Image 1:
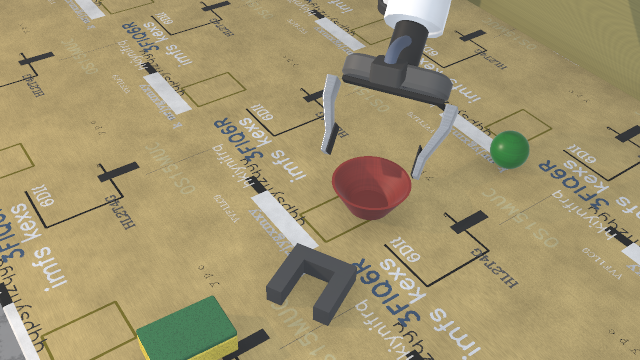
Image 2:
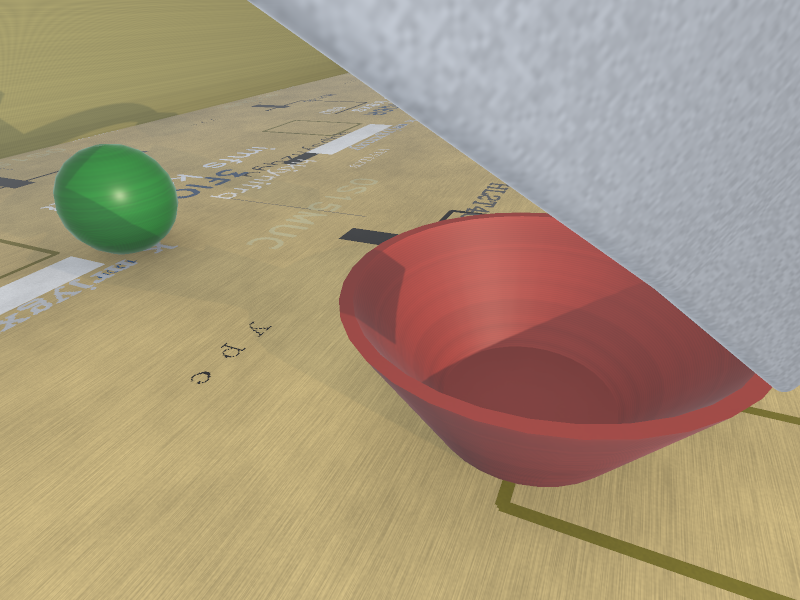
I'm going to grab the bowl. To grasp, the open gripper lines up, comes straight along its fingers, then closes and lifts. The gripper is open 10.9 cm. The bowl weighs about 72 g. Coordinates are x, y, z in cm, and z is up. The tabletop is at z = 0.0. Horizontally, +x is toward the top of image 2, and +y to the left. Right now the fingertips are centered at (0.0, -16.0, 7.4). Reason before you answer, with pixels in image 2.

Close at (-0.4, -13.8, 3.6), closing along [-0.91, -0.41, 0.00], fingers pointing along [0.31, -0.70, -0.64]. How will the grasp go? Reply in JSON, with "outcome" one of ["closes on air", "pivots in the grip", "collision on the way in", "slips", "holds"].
Open fingertips: (392, 244) and (663, 490)
Their height above the table: 3.6 cm
Way in: clear.
The fingers overlap it by 2.3 cm from their tips.
Width at the pads: 9.7 cm
Once gripped, the pads press on it about 15° from head-on.
Weight: about 72 g
Center of mass: (532, 357)
The pads can hold that.
Answer: {"outcome": "holds"}
